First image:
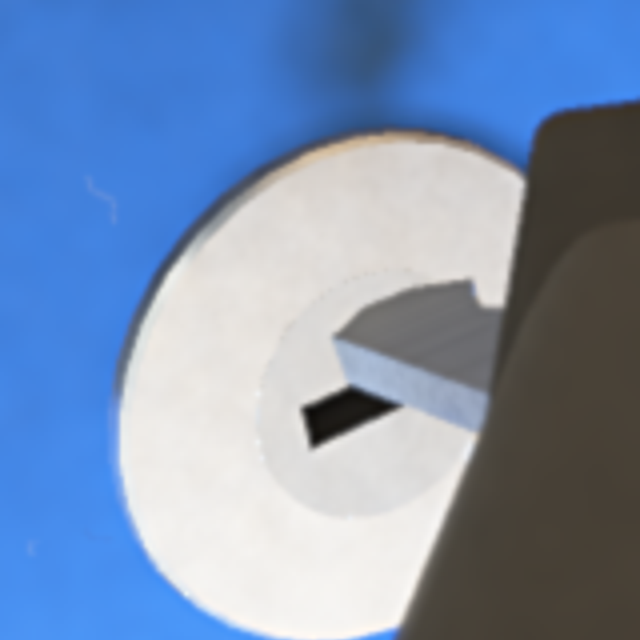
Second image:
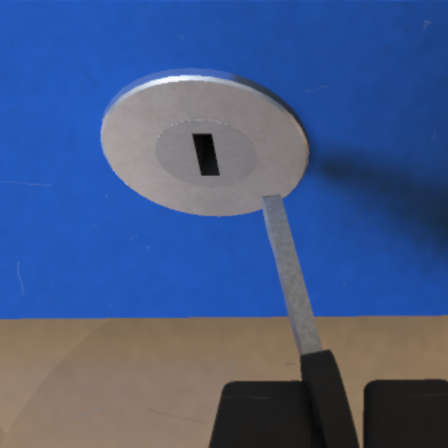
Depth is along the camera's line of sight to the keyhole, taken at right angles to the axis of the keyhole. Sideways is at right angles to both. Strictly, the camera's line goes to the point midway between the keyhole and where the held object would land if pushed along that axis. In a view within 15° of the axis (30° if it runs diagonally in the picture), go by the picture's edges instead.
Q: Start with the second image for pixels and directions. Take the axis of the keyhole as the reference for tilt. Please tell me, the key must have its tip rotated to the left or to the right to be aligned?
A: To the right.
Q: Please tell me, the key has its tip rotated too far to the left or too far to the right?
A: Too far to the left.
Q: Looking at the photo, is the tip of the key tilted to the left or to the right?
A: To the left.
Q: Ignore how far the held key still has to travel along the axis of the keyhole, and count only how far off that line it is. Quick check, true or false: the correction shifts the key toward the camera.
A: False
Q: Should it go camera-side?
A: No.
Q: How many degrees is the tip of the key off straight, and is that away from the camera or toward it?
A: 6°, away from the camera
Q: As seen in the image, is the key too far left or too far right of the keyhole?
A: Too far right
